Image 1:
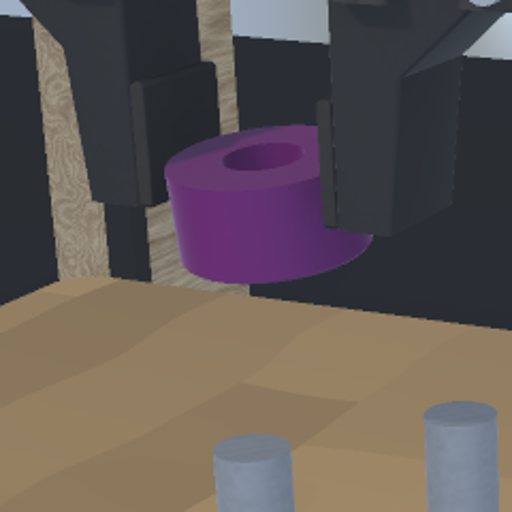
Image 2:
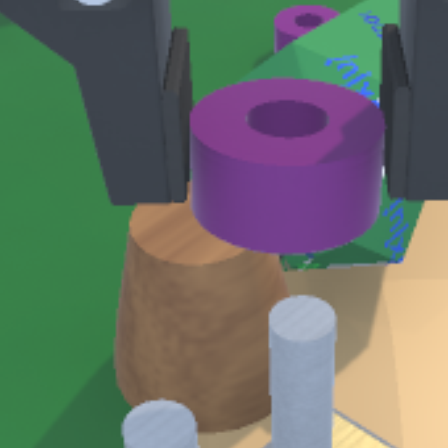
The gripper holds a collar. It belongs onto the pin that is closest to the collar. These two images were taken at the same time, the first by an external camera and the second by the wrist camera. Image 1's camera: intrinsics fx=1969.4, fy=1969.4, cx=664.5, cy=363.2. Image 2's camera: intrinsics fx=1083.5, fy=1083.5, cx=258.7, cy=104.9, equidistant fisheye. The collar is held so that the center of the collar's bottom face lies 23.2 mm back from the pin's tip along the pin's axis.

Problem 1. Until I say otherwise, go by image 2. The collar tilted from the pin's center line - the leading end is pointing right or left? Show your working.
Leading end at (285, 203)
10 mm back along its center line: (287, 127)
If it were straight, that would be at (284, 132)
The difference has a component of 2.8 px right
At about 8.98 px/mm, that's 2.8 / 8.98 = 0.3 mm
Its top leans asin(0.3 / 10) = 2° that way, so its leading end points left
Answer: left
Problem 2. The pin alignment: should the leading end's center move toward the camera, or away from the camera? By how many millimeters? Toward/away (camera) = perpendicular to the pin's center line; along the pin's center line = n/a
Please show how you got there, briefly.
Image 2: leading end at (285, 203), pin at (302, 318)
Image 1: leading end at (278, 247), pin at (252, 447)
Let g be the gap along the axis, d the offset away from image 2's camera, and s the offset to the right in image 2
s ≈ -1.9 mm
In image 2 it looks 13.3 mm out along the axis: 0.72 g + 0.69 d + 0.01 s = 13.3
In image 1 it looks 22.7 mm out along the axis: 0.93 g - 0.3 d + 0.21 s = 22.7
Solving: g = 23.2 mm, d = -4.9 mm
Answer: away, 4.9 mm
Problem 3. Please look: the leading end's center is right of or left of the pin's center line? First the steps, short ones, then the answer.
Leading end at (285, 203), pin at (302, 318)
Gap along the axis ≈ 23.2 mm
Pushed straight on, it lands at (287, 345)
Its miss has a component of 14.9 px left
Scale that way ≈ 7.63 px/mm
Offset = 14.9 / 7.63 = 2.0 mm
Answer: left
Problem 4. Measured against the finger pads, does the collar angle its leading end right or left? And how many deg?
left, 2°
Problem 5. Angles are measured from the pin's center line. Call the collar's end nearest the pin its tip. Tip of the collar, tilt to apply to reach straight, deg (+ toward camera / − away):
-7°
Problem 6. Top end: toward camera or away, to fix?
toward
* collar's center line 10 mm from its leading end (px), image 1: (264, 165)
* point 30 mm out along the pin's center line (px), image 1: (234, 199)
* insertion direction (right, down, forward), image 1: [-0.01, 0.94, 0.34]
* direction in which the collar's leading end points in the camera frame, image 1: [0.07, 0.90, 0.43]
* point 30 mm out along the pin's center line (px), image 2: (301, 130)
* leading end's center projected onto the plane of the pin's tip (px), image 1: (289, 435)
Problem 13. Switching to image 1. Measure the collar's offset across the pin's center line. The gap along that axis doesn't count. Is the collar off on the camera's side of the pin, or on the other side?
the other side
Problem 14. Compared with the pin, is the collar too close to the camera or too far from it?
Too far
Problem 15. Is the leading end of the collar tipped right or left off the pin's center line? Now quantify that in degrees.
right, 5°
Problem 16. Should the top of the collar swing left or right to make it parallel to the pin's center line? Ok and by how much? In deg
right, 5°
